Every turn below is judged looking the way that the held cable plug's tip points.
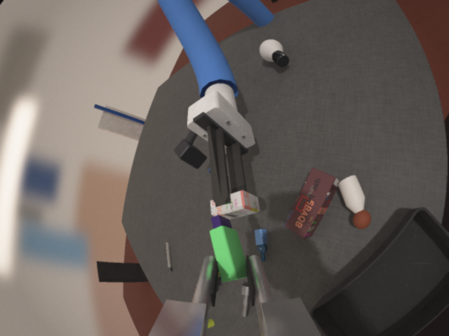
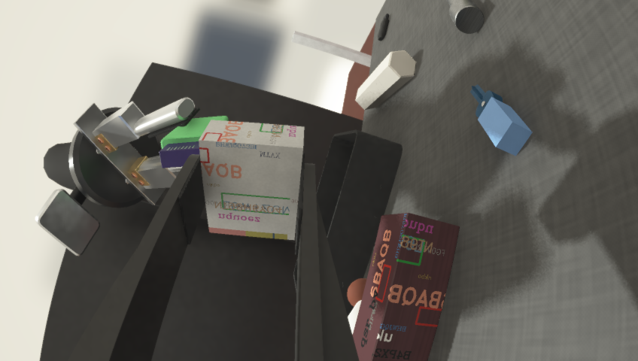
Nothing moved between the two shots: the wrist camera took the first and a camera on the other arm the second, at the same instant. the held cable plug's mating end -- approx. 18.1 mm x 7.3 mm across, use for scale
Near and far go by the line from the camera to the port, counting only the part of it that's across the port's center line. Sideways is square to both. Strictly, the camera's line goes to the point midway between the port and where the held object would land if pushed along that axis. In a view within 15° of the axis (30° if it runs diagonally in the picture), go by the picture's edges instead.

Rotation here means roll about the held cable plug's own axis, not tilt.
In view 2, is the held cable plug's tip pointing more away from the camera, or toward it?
Toward
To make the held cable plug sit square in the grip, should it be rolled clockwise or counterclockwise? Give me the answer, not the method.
Clockwise
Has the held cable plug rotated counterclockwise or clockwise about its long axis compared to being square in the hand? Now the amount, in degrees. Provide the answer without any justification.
Counterclockwise, 28.6 degrees
